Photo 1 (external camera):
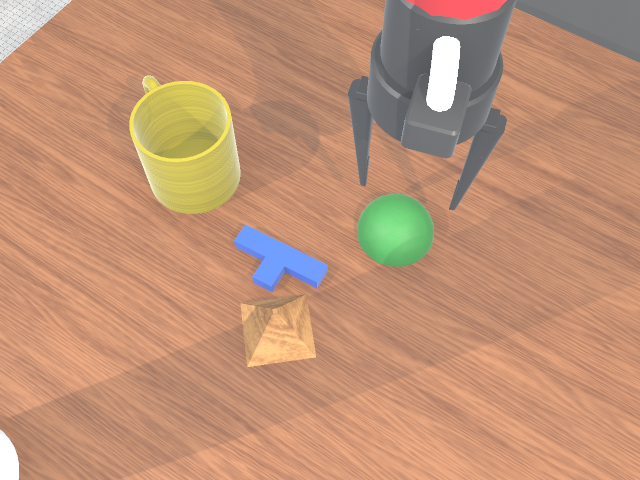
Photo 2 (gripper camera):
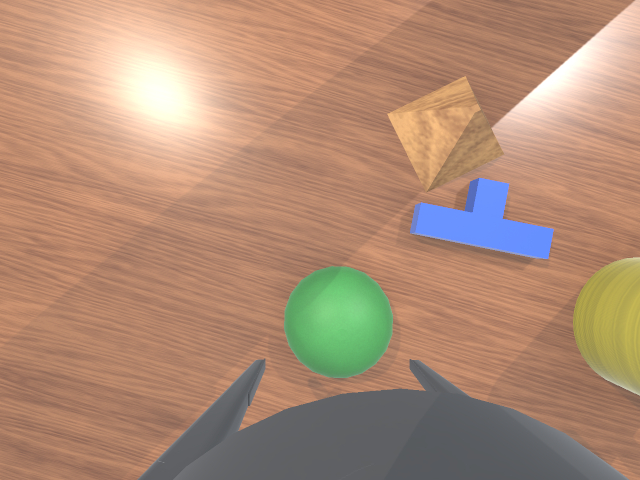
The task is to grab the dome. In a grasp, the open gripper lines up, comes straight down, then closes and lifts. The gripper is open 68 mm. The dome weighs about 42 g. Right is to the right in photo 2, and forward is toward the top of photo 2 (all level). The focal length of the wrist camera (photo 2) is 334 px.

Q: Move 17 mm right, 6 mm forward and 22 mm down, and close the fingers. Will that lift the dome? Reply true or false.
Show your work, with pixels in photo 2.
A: Open fingertips: (303, 337) and (429, 337)
Their height above the table: 20 mm
Way in: a finger hits the dome at (302, 335).
Answer: false
